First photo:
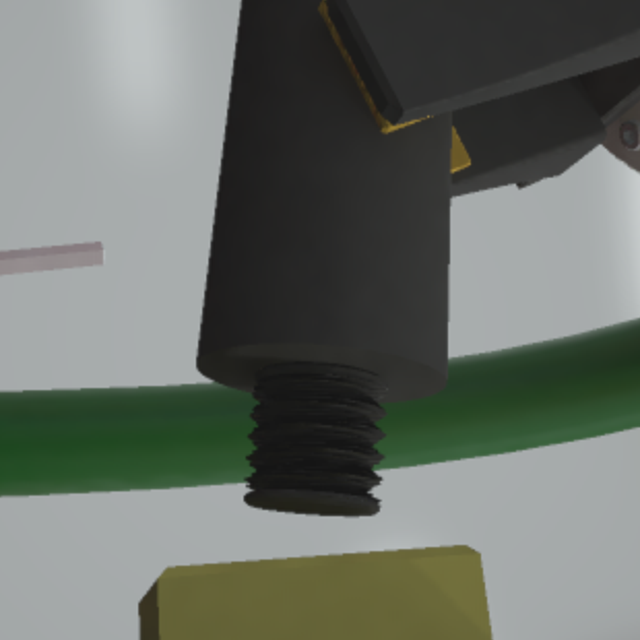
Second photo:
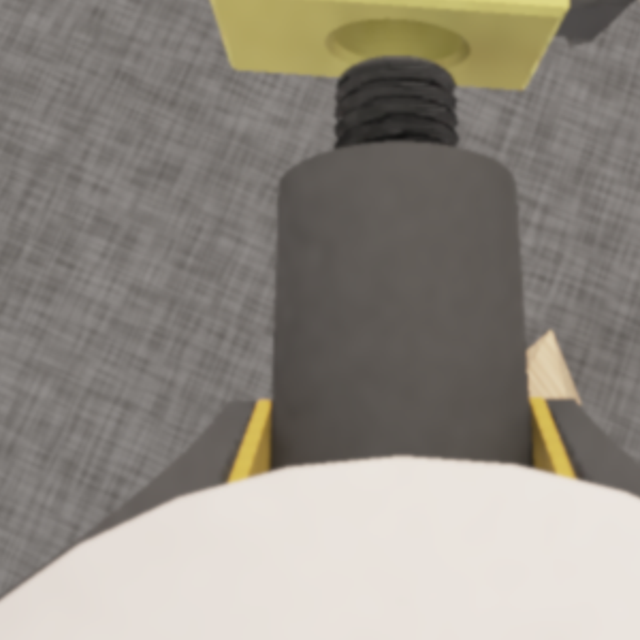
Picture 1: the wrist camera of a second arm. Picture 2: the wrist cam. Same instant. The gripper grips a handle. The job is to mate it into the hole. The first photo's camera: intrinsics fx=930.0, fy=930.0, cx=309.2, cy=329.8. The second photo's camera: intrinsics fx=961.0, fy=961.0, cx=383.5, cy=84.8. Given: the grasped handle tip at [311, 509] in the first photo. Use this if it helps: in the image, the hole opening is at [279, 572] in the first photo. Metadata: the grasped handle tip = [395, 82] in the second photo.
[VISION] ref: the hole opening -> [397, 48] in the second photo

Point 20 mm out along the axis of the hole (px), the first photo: [265, 393]
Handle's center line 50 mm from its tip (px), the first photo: [339, 109]
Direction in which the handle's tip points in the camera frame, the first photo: [-0.07, 0.96, -0.28]
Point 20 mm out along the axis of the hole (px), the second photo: [388, 191]
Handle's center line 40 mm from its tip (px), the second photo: [400, 401]
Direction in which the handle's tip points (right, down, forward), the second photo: [-0.01, -0.88, 0.47]
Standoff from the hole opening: 6.5 mm
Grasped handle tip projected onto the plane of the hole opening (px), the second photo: [398, 36]
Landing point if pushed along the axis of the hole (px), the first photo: [316, 569]
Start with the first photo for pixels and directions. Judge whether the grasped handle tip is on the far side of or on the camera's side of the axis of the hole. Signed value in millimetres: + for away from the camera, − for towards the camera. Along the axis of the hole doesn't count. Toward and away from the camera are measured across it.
+0.9
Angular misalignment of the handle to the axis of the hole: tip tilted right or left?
Left
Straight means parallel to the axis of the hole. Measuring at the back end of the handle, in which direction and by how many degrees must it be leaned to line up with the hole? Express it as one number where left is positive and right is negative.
+9°
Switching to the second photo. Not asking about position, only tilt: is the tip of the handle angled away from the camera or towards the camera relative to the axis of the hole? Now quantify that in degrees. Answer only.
Away, 9 degrees
